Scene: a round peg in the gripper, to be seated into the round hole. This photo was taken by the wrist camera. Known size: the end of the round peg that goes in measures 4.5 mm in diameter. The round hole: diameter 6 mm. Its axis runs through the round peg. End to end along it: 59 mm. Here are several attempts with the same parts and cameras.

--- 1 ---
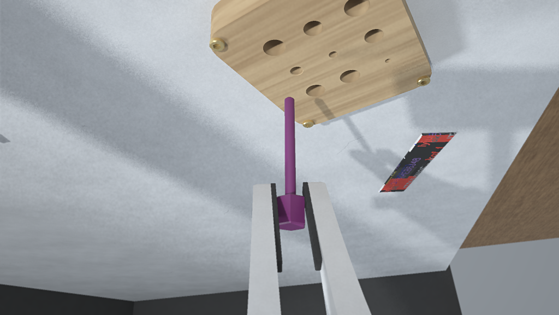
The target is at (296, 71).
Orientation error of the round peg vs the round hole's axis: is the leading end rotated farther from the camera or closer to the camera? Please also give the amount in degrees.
0 degrees
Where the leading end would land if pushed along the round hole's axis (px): (286, 62)
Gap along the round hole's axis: 20.7 mm

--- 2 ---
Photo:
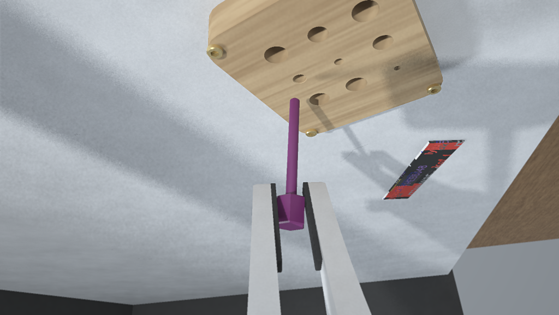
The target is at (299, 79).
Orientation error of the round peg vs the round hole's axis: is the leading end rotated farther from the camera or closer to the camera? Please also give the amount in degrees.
1 degree farther
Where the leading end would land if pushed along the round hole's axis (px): (293, 80)
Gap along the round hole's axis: 10.5 mm

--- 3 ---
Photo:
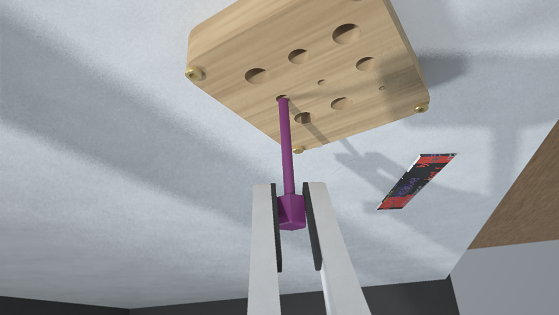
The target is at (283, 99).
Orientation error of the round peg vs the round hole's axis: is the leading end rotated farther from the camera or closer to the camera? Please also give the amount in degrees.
0 degrees
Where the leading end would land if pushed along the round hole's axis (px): (283, 99)
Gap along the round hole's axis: 0.1 mm
